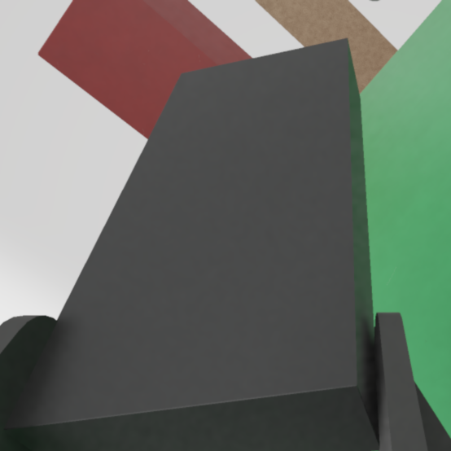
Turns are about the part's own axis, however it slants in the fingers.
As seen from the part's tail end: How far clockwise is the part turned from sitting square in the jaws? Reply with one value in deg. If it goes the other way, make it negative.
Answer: -12.2
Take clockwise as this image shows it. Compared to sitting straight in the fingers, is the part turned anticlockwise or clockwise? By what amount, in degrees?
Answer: Anticlockwise, 12.2°
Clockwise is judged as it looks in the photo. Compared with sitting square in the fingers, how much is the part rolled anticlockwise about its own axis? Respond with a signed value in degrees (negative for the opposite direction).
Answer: 12.2
